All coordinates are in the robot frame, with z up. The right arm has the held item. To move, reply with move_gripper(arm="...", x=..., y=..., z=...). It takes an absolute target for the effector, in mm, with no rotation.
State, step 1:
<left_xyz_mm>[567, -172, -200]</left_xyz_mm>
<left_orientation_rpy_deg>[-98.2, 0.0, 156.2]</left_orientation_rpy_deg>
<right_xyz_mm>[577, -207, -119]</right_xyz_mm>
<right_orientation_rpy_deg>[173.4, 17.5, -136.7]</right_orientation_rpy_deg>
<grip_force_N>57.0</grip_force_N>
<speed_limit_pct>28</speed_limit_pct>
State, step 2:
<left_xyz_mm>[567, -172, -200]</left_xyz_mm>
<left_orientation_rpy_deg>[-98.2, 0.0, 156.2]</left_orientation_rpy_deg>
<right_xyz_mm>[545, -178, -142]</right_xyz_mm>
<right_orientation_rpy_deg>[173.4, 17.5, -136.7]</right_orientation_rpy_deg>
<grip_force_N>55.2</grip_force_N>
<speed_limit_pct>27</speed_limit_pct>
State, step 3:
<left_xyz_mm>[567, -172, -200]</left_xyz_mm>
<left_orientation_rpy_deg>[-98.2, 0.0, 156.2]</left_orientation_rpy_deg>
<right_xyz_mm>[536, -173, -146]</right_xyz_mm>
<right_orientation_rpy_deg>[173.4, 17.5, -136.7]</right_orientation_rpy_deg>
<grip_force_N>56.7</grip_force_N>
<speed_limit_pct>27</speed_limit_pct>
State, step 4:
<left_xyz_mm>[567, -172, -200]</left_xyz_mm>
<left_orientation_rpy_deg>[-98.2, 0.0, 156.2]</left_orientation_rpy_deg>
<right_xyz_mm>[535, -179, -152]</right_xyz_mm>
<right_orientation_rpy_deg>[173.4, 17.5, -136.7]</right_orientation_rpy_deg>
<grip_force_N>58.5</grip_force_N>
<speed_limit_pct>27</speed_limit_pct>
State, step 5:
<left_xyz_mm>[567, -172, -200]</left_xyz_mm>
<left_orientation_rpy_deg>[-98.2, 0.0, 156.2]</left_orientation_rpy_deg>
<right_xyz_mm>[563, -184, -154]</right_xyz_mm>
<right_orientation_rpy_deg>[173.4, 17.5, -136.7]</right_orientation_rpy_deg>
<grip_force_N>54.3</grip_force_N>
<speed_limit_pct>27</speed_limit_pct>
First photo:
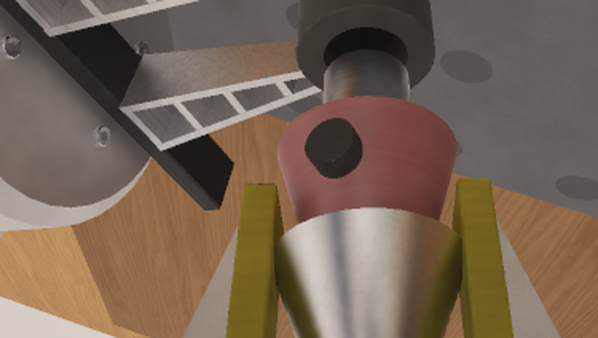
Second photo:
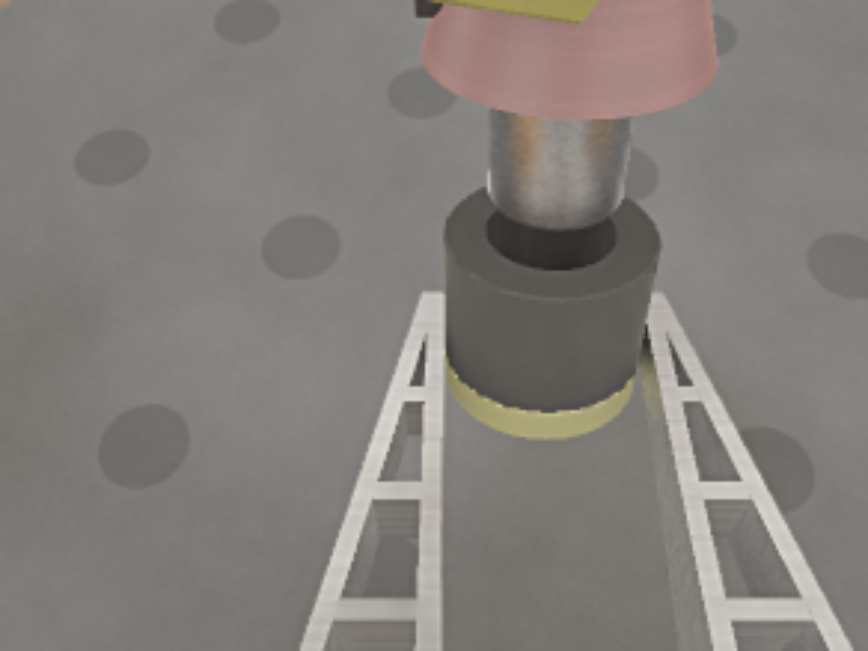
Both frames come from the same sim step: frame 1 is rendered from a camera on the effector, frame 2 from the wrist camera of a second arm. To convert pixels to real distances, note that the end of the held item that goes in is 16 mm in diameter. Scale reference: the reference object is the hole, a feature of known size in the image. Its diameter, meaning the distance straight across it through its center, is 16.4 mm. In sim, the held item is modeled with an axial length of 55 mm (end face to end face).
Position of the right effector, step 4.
[535, -179, -152]

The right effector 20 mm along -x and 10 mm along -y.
move_gripper(arm="right", x=543, y=-194, z=-154)
